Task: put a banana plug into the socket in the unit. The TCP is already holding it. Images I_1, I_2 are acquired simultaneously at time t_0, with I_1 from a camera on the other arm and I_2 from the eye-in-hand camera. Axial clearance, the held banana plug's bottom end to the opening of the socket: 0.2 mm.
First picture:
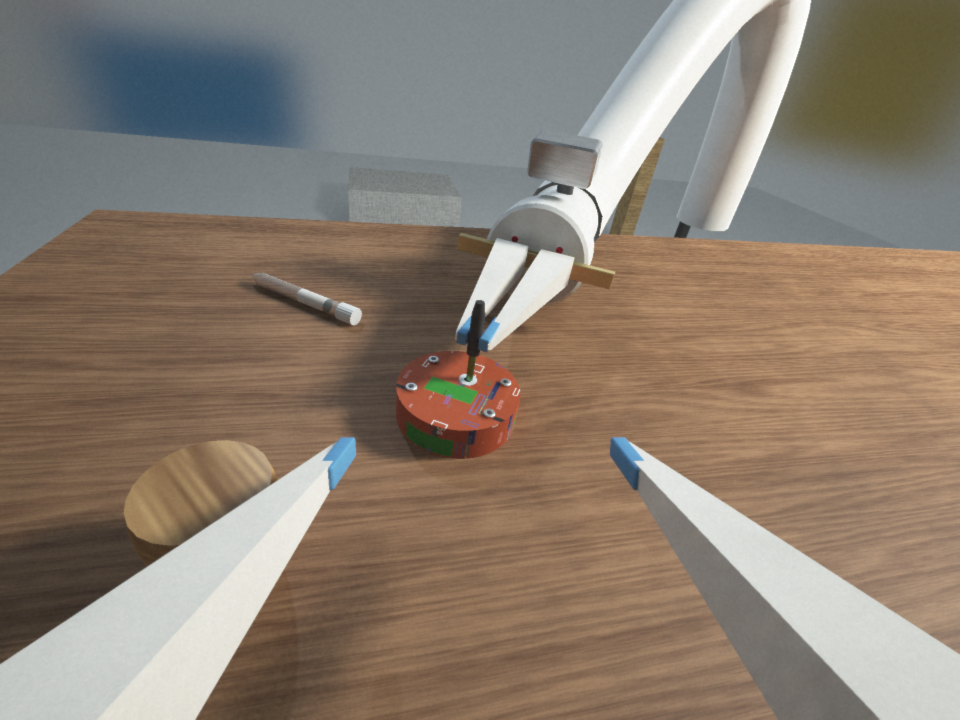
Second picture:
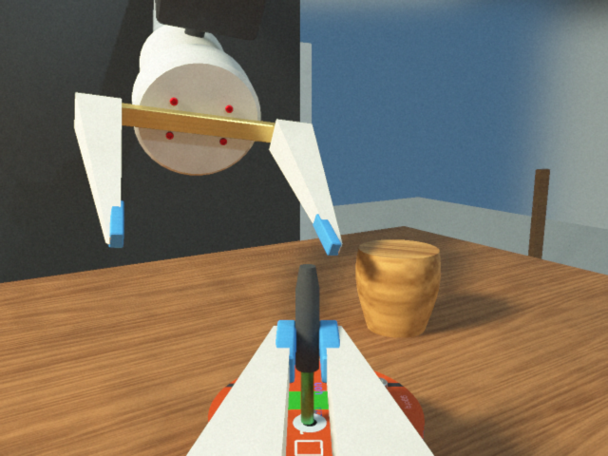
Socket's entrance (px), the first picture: (468, 379)
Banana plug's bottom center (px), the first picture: (469, 379)
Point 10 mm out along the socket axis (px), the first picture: (469, 365)
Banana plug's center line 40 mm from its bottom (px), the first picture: (477, 317)
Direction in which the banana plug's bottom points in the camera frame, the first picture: [-0.12, 0.81, 0.58]
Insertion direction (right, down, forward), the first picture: [-0.12, 0.81, 0.58]
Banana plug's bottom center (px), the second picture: (307, 422)
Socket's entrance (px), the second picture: (309, 422)
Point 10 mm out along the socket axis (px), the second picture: (309, 392)
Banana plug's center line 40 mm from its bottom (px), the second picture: (307, 296)
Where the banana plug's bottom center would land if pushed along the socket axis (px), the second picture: (307, 422)
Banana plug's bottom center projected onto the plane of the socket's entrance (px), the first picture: (469, 379)
